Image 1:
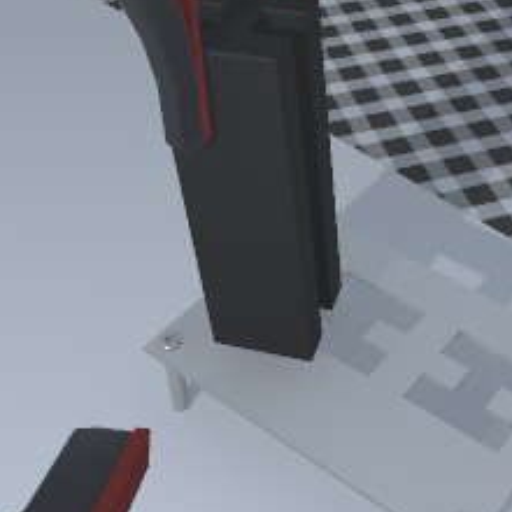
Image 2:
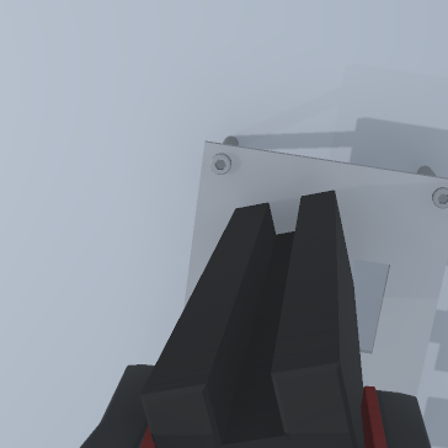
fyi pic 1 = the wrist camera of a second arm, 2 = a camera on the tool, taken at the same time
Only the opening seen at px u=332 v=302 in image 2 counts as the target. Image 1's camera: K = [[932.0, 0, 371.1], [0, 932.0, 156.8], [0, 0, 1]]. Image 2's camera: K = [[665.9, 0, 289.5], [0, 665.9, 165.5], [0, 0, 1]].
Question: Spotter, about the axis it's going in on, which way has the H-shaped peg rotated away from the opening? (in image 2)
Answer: Counterclockwise
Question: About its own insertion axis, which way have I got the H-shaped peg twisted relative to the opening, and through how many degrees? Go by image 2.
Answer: Counterclockwise, through 21 degrees.
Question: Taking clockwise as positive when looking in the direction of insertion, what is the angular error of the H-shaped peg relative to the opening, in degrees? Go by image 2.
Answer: -21°
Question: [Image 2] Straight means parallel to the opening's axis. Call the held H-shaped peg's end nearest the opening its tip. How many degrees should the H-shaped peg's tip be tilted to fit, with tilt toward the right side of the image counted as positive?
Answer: -2°
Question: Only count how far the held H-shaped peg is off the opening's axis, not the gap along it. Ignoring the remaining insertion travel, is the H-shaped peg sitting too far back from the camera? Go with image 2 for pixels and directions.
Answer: No.
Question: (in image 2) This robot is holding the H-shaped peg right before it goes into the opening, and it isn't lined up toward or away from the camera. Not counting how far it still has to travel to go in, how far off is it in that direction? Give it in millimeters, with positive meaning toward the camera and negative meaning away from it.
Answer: +20 mm
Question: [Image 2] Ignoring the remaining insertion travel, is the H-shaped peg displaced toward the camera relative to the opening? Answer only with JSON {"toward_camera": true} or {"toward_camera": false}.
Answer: {"toward_camera": true}
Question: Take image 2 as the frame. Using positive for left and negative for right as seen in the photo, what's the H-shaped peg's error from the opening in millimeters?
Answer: +10 mm
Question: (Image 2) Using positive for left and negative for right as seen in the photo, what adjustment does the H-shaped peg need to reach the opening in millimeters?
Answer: -10 mm
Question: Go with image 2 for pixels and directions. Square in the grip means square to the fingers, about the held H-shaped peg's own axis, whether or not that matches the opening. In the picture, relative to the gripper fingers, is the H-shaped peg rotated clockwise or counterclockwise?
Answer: It's rotated counterclockwise.
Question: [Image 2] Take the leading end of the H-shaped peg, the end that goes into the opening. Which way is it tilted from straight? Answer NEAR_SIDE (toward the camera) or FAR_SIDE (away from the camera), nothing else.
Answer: FAR_SIDE
